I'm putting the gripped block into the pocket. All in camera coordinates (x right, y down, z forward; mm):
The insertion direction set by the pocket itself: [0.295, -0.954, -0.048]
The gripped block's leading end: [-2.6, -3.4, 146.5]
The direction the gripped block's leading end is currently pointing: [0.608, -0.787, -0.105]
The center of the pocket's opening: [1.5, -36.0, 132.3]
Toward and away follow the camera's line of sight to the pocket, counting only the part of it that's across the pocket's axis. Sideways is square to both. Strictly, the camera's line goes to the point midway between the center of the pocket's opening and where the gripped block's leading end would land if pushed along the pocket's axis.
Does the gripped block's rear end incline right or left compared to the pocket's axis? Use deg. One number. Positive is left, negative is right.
20
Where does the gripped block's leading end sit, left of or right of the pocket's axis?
right
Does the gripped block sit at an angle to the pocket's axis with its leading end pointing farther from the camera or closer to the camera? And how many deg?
5 degrees closer
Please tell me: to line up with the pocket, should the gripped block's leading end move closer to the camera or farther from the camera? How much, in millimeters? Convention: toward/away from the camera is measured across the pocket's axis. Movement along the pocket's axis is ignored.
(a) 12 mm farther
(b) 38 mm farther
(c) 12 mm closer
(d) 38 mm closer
c
